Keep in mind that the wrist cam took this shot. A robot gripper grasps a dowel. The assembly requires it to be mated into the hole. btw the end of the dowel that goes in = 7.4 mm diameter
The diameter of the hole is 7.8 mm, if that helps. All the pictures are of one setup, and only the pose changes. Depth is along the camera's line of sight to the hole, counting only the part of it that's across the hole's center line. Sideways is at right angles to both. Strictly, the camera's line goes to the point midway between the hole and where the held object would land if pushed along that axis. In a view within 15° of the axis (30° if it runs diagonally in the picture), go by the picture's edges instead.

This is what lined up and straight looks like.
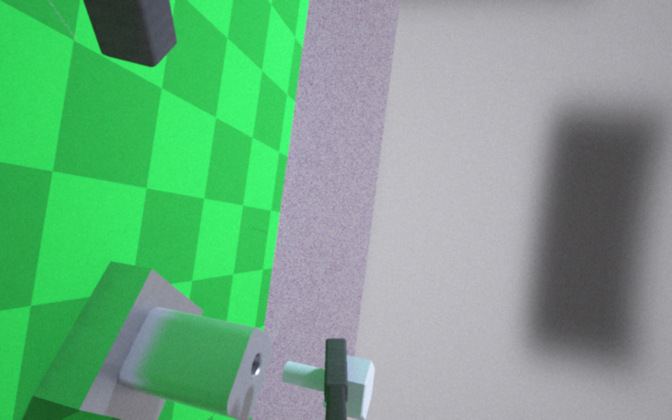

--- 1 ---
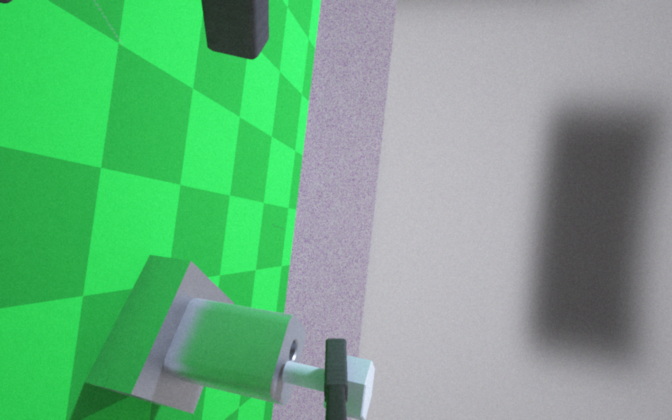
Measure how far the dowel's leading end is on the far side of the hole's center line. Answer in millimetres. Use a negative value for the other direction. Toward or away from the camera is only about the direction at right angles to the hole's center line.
-7
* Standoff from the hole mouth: 1 mm

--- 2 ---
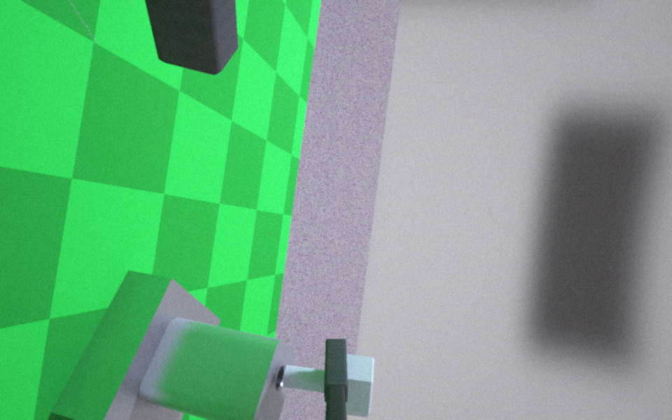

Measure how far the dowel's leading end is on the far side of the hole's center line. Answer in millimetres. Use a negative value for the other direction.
-1

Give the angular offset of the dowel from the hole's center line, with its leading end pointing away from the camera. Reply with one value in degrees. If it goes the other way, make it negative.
-9
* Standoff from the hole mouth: 2 mm

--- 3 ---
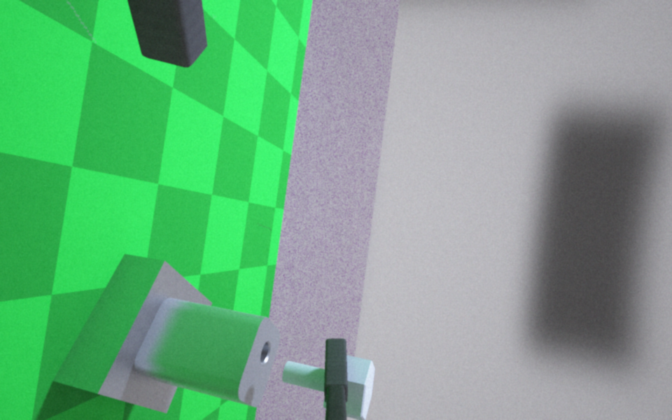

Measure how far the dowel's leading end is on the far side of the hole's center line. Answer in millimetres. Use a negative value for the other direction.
-5

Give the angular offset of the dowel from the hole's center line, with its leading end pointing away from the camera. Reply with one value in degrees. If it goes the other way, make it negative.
0
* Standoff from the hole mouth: 12 mm

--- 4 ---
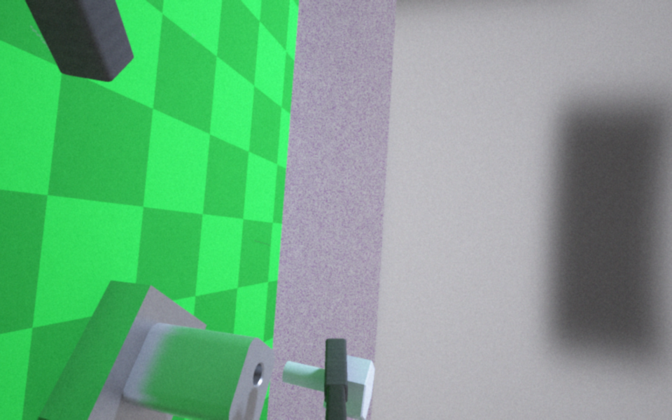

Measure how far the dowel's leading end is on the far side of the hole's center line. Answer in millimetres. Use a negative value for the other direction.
-1

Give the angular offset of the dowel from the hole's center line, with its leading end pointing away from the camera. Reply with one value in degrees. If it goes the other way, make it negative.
-3
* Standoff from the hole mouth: 11 mm

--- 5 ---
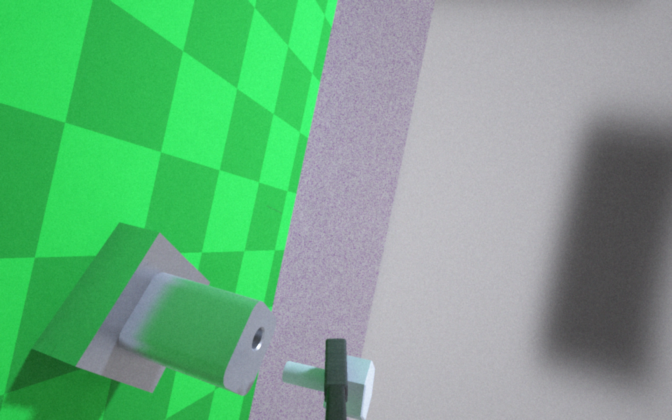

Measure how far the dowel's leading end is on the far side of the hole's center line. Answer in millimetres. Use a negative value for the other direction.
8

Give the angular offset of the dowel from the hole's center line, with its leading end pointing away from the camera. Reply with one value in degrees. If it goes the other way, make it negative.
-1
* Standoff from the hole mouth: 11 mm

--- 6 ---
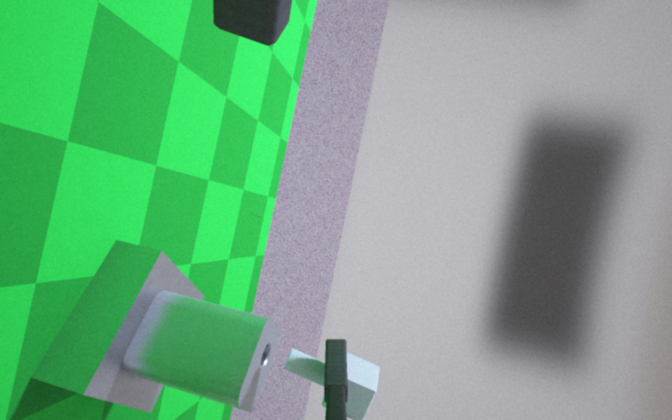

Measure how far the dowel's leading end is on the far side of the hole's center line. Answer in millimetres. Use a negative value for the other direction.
-5

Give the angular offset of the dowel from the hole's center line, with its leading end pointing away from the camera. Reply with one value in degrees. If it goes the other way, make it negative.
-16
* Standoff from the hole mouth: 9 mm

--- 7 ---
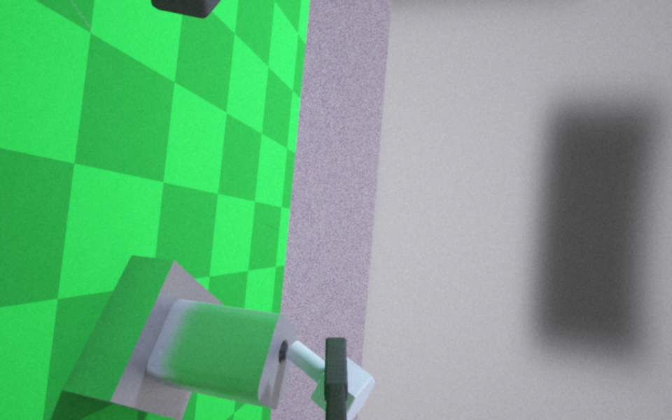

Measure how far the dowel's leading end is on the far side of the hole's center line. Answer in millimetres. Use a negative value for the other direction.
2

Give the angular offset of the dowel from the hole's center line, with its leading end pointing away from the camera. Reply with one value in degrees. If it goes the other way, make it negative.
4
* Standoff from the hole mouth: 3 mm
